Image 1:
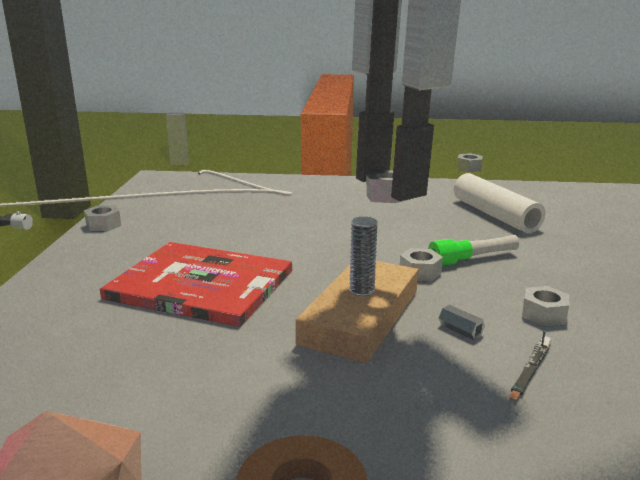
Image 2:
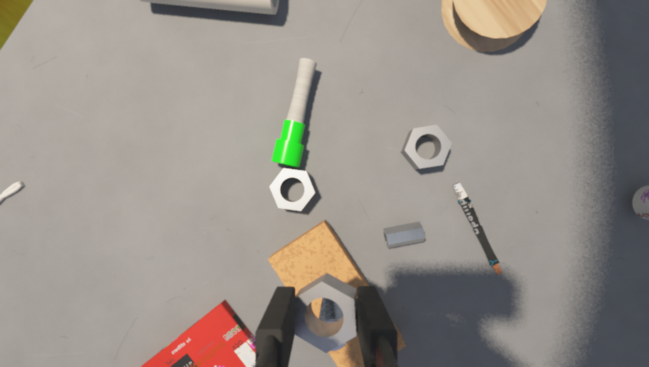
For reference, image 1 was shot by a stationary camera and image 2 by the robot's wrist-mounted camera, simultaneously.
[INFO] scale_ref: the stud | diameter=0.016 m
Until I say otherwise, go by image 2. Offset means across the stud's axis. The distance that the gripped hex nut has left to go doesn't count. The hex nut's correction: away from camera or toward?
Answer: Away from the camera.

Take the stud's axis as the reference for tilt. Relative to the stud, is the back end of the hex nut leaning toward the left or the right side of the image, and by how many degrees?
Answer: Toward the left side, 7 degrees
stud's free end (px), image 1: (364, 220)
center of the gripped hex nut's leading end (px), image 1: (390, 197)
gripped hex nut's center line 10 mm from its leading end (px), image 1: (389, 181)
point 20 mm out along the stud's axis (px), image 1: (365, 188)
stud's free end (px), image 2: (332, 335)
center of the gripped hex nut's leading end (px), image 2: (328, 304)
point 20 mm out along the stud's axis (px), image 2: (331, 358)
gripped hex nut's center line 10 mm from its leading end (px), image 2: (325, 313)
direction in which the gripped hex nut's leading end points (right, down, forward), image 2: [0.17, -0.01, 0.99]
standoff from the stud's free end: 10.4 mm
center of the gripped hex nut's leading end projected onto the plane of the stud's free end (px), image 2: (329, 296)
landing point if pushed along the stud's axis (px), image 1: (389, 214)

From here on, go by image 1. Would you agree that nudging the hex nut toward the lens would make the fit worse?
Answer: No

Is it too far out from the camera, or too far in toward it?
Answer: Too far out from the camera, 12.7 mm.

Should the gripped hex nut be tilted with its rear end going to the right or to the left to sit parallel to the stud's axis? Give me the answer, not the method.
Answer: right

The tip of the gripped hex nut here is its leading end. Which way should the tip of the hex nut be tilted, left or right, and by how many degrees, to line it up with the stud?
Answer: Left, 4 degrees
